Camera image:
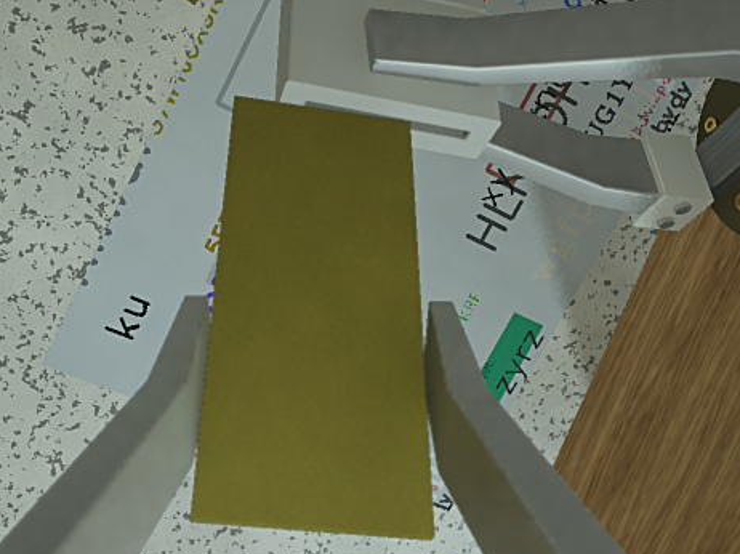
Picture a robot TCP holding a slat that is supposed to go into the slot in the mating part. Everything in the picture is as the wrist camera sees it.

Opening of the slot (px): [387, 121]
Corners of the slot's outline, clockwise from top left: [305, 101], [469, 132], [464, 140], [302, 110]
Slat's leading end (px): [322, 110]
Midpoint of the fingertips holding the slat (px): [317, 338]
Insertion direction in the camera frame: [0.03, -0.84, 0.55]
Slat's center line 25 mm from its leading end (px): [320, 200]
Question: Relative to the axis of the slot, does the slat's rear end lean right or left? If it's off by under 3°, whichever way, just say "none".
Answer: none
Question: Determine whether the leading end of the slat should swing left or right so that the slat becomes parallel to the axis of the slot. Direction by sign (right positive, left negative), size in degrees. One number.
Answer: 0
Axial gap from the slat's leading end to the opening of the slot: 7 mm
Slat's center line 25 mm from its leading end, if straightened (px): [321, 202]
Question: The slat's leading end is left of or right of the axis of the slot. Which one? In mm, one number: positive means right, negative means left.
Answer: -15
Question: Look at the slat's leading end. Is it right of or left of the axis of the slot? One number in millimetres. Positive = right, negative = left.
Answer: -15
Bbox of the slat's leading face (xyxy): [233, 94, 410, 126]
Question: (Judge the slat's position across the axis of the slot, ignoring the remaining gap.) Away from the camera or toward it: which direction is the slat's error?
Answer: Toward the camera.
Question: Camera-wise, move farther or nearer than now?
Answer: Farther
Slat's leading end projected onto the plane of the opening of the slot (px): [323, 86]
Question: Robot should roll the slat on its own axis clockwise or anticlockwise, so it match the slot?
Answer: clockwise
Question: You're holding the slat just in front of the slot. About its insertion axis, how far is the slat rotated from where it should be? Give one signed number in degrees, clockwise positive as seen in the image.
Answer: -4°
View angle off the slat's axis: 48°
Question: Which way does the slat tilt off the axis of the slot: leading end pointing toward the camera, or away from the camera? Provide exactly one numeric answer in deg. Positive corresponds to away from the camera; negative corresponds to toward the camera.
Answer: 1
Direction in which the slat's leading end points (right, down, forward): [0.03, -0.83, 0.56]
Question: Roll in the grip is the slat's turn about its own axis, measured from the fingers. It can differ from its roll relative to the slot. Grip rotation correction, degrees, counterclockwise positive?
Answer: +11°
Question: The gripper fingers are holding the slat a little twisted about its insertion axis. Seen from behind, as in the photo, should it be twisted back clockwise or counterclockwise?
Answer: Counterclockwise
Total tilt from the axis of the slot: 1°
